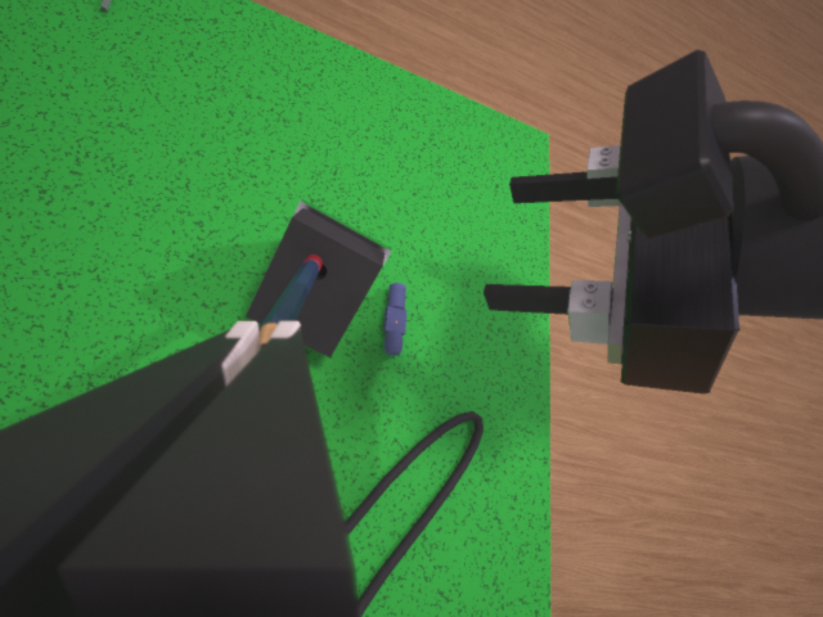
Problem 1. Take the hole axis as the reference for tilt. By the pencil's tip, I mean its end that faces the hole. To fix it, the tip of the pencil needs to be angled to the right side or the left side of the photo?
It needs to be angled to the right side.
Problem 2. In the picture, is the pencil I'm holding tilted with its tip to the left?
Yes
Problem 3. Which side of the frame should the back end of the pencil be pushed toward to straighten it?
Left
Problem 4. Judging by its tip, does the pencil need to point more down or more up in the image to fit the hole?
up
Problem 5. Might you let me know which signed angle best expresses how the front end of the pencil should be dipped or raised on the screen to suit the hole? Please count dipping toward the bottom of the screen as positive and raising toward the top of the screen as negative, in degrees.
-5°
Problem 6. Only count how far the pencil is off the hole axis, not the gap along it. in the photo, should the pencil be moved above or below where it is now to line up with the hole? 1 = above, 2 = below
2
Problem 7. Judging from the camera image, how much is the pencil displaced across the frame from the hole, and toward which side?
1.2 mm toward the left
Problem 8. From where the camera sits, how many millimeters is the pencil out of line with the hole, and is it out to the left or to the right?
1.2 mm, to the left
